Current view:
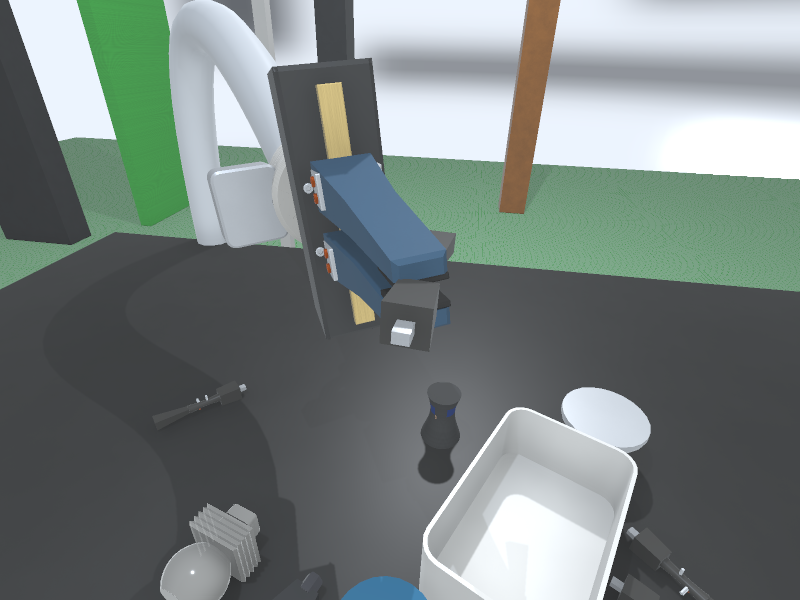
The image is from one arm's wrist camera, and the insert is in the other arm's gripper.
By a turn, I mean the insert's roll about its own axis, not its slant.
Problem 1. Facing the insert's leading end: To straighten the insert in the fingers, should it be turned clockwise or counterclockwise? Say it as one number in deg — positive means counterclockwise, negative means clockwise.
9.1

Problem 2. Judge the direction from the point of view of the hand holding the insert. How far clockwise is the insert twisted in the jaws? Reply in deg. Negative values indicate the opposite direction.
-9.1
